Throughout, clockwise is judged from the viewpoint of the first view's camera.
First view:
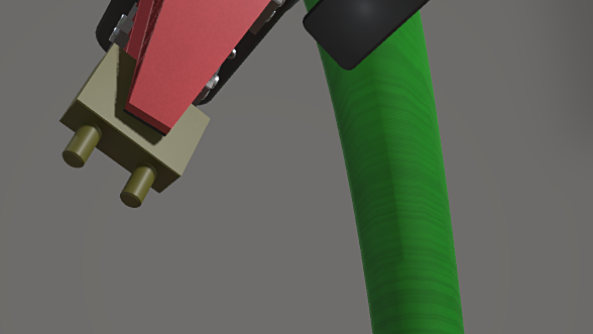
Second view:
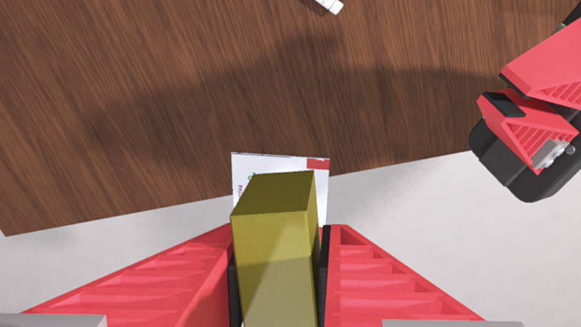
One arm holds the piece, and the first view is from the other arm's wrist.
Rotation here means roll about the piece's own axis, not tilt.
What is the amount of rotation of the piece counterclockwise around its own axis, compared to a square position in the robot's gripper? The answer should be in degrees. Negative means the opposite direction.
-5
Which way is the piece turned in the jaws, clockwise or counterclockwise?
Clockwise
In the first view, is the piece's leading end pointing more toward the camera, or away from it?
Toward
